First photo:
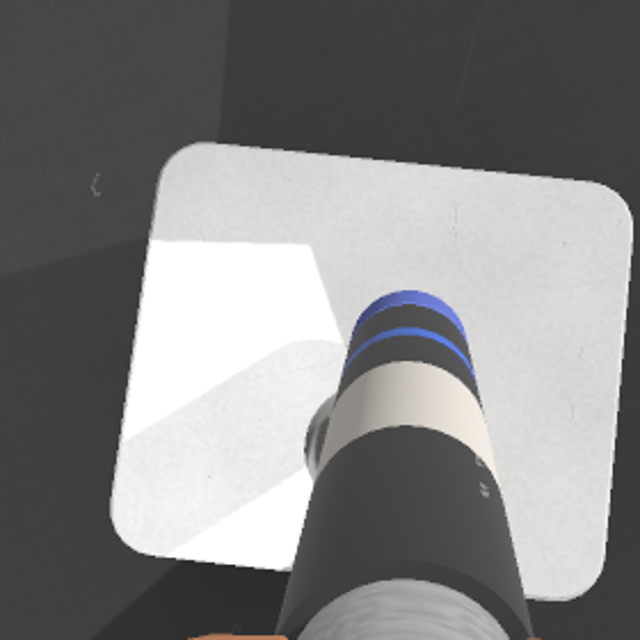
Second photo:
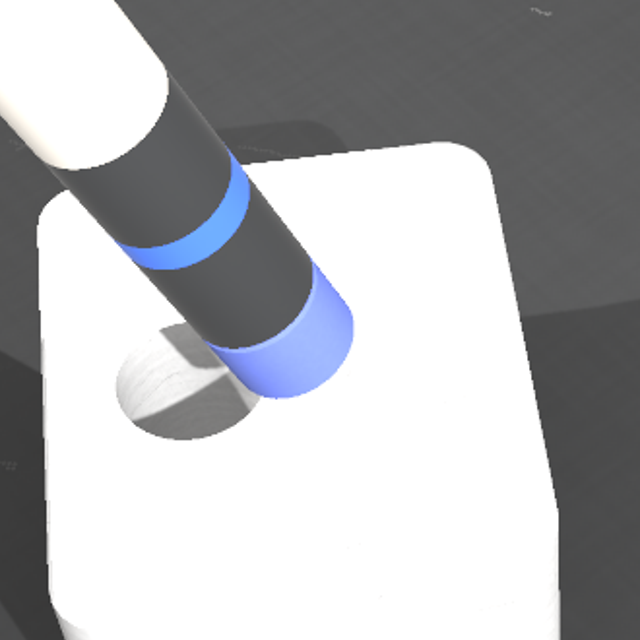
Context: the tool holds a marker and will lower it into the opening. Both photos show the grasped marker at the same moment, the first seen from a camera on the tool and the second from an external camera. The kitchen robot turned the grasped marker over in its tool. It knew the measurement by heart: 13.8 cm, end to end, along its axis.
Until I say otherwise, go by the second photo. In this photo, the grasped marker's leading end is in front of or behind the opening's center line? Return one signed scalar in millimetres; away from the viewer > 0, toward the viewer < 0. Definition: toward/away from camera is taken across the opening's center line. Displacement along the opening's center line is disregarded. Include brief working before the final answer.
Lower end at (296, 345), opening at (191, 379)
Gap along the axis ≈ 9.8 mm
Pushed straight in, it lands at (304, 390)
Its miss has a component of 33.0 px toward the viewer
Scale that way ≈ 6.11 px/mm
Offset = 33.0 / 6.11 = 5.4 mm
Answer: -5.4
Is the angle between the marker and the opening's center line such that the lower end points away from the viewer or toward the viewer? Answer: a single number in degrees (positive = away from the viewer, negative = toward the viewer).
+2
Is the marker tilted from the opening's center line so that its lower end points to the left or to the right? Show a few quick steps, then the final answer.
Lower end at (296, 345)
50 mm back along its center line: (107, 118)
If it were straight, that would be at (250, 66)
The difference has a component of 150.0 px to the left
At about 9.46 px/mm, that's 150.0 / 9.46 = 15.9 mm
Its top leans asin(15.9 / 50) = 19° that way, so its lower end points to the right
Answer: Right
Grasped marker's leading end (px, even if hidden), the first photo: (408, 346)
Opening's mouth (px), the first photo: (370, 448)
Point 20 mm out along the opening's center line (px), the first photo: (362, 438)
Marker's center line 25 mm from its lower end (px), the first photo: (408, 384)
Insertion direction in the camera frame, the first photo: [0.02, 0.16, 0.99]
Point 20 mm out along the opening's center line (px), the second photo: (168, 283)
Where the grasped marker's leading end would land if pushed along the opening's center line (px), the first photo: (410, 356)
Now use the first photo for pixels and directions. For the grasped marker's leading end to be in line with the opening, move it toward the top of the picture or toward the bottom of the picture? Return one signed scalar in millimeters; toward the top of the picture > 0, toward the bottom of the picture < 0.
-13.6
